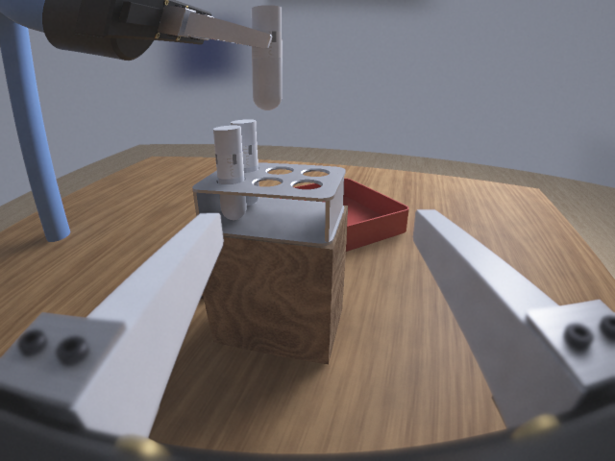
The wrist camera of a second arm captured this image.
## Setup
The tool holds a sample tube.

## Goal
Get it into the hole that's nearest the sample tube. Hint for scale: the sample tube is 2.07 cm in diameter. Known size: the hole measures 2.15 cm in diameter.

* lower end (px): [267, 110]
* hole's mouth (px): [267, 181]
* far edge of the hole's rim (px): [267, 177]
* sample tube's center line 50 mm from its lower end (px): [266, 40]
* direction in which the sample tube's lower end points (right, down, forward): [0.00, 0.91, 0.41]
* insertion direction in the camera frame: [0.01, 0.90, 0.45]
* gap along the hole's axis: 53.1 mm
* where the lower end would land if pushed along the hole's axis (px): [270, 180]
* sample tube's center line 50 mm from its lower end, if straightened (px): [265, 40]

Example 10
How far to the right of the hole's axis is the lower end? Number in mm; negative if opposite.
2.3

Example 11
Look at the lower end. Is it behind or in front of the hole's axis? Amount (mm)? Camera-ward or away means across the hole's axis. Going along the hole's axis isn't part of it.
Hard to tell from this view: somewhere between 7.0 mm in front and 4.0 mm behind. I'd look again from closer, or from another side.
